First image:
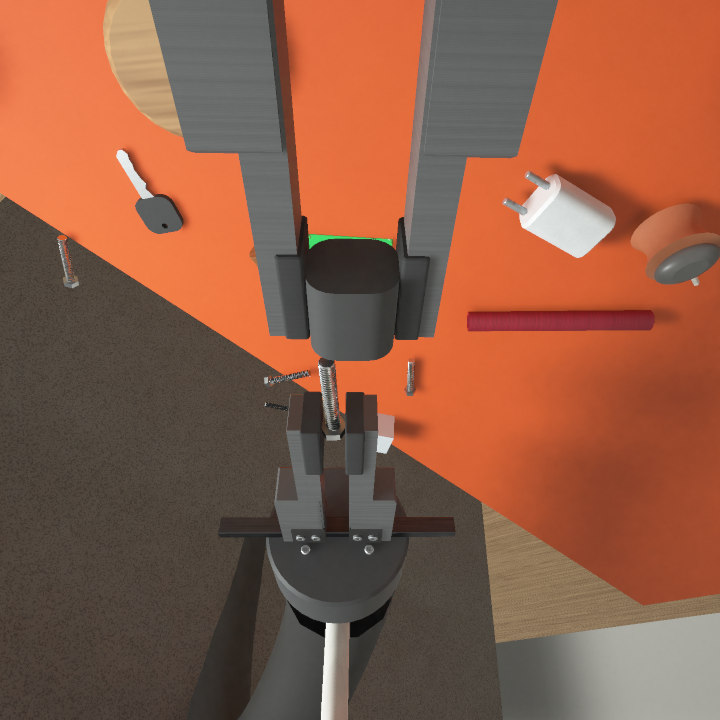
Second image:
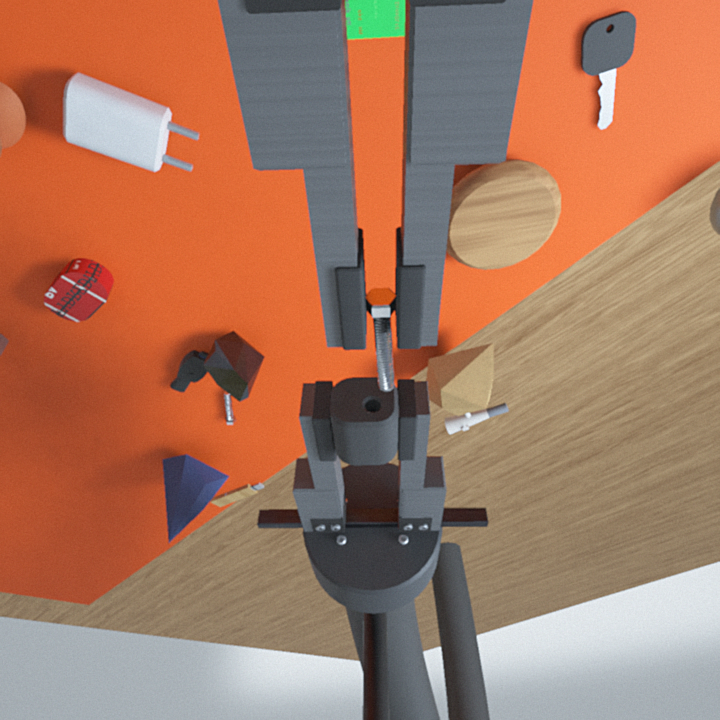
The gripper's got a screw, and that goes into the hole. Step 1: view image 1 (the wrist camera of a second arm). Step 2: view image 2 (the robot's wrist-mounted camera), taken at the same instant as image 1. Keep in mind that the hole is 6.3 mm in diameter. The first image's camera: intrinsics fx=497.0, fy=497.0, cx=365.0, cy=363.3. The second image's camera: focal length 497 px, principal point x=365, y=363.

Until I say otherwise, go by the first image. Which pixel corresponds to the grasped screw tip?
x=326, y=361
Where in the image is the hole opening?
x=341, y=341
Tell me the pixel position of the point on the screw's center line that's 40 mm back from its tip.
x=333, y=427
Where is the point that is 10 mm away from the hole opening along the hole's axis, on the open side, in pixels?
x=342, y=361
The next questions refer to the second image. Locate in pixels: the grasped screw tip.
x=386, y=385
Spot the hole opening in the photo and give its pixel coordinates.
x=372, y=404
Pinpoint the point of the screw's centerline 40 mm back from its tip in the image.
x=380, y=302
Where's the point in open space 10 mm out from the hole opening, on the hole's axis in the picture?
x=372, y=387
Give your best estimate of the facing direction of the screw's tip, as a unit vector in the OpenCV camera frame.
[0.07, 0.67, 0.74]
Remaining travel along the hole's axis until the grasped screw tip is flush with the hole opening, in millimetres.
10.6 mm
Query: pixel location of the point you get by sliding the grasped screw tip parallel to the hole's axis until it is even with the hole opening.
x=386, y=403
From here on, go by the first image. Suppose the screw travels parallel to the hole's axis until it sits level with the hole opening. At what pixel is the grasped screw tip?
x=325, y=339
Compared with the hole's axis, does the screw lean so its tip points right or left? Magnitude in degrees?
left, 2.1°
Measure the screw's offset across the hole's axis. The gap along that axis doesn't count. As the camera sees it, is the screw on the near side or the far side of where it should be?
the far side
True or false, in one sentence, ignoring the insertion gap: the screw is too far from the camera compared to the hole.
True, it is too far from the camera.
